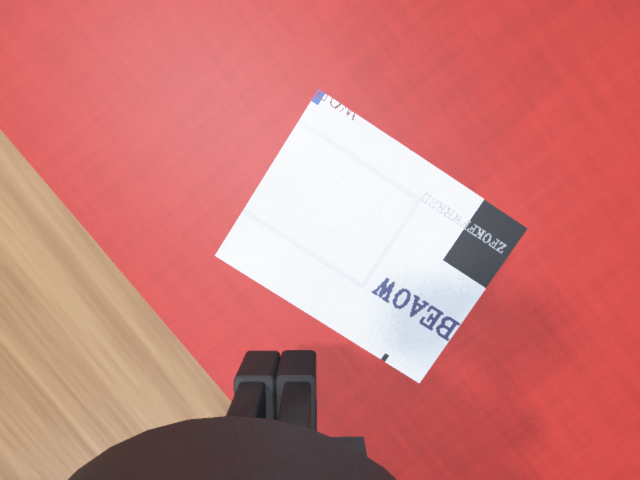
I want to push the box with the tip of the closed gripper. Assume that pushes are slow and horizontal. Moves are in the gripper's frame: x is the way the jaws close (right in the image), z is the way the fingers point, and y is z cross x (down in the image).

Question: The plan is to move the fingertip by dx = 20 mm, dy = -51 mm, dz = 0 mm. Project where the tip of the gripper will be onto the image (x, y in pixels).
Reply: (345, 226)

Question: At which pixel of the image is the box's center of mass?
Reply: (359, 231)

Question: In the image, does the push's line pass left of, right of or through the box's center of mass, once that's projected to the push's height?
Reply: Left of it

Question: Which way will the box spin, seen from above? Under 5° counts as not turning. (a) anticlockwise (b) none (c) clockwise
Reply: c
